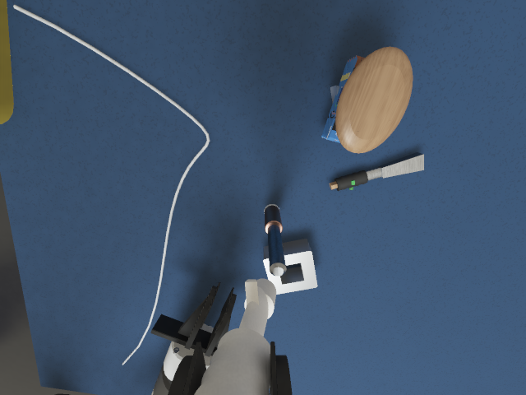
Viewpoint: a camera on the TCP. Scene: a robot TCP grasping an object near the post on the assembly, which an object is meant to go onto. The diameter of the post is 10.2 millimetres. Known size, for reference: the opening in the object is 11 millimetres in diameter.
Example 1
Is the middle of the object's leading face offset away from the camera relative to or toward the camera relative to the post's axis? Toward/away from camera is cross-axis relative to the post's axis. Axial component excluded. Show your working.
Leading end at [263, 291], post at [278, 271]
Gap along the axis ≈ 7.6 mm
Pushed straight on, it lands at [263, 281]
Its miss has a component of 8.7 px away from the camera
Scale that way ≈ 1.3 px/mm
Offset = 8.7 / 1.3 = 6.7 mm
So: away
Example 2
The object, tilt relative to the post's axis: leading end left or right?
right
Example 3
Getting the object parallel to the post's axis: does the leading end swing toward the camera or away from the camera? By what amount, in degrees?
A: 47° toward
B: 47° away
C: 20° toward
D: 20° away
C
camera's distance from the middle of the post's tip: 13.0 cm
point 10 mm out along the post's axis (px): [279, 284]
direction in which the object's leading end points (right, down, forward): [0.15, -0.06, 0.99]
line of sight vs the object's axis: 29°
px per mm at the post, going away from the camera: 1.3
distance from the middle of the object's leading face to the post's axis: 11.3 mm
